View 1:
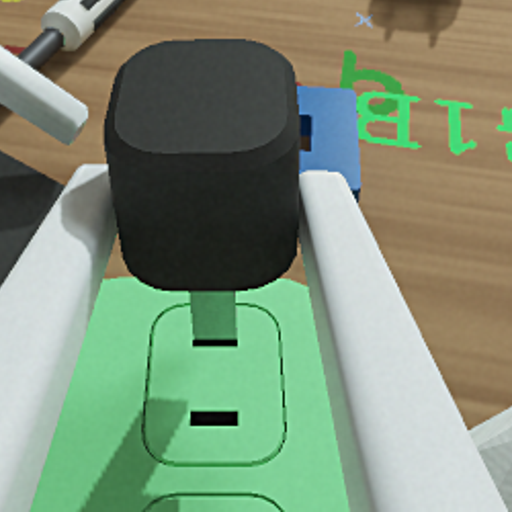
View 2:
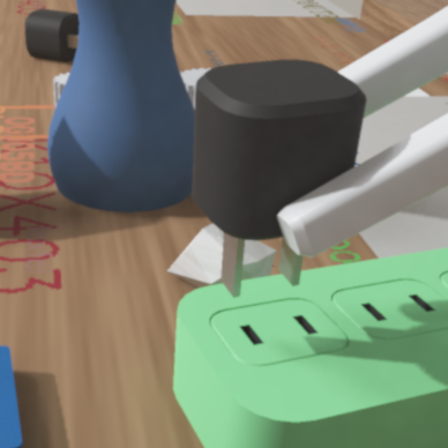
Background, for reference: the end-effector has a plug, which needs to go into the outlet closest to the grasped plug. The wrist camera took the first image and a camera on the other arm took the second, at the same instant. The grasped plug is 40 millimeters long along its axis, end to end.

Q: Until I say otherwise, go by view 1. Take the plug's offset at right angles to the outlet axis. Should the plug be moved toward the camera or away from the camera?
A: toward the camera
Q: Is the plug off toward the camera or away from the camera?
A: away from the camera
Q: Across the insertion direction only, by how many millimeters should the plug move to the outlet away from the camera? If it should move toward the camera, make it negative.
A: -5.7 mm
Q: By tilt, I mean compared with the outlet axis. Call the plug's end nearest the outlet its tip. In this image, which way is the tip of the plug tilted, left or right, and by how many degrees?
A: Right, 1.8 degrees
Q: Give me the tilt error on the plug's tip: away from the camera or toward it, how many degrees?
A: Toward the camera, 2.4°
